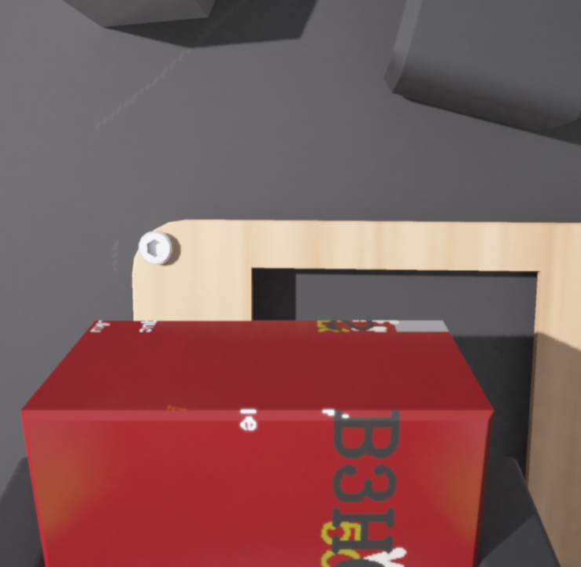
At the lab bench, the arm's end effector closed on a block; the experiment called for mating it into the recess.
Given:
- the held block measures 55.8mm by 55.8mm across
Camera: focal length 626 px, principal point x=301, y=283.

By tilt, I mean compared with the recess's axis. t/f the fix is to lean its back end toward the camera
true
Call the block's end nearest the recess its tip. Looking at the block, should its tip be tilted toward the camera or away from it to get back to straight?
away
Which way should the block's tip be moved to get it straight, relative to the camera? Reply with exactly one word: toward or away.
away
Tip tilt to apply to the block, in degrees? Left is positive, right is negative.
-4°
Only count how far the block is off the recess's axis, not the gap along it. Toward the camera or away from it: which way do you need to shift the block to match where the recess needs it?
Toward
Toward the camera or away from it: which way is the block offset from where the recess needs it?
Away
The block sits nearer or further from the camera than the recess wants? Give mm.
Further, 4.4 mm.
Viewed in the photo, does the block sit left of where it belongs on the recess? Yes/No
Yes
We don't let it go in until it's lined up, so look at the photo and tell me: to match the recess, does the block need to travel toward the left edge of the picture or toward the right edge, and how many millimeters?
Toward the right edge, 22.2 mm
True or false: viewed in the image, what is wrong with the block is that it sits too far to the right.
False
